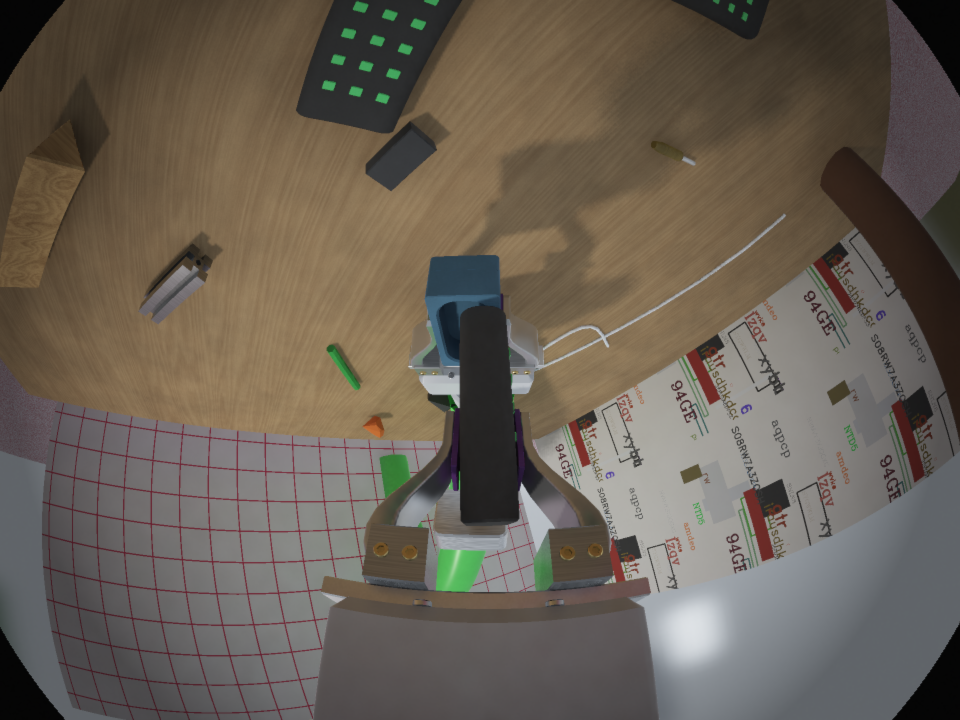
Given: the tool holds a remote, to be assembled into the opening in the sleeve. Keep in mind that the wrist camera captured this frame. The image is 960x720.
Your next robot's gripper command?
Swing the remote's tail end 2.2° to the left, pivoting on its tip. Twist it 2.8° anticlockwise, as seen from its tail end. Shift the remote 7.3 mm to the left and 1.9 mm away from the viewer. Then slide it straight in.
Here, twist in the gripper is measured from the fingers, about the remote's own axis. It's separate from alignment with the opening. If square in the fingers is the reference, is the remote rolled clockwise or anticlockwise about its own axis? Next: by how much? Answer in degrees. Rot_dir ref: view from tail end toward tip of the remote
0.0°
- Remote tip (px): (482, 336)
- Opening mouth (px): (466, 336)
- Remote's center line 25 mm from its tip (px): (484, 384)
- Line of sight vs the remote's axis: 56.6°
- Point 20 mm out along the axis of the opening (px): (465, 374)
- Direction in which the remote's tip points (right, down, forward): [-0.02, -0.87, 0.49]
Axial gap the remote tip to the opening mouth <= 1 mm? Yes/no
Yes
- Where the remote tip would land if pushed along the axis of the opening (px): (482, 334)
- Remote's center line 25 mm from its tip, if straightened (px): (481, 384)
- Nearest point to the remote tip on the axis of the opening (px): (466, 338)
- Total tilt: 2.2°
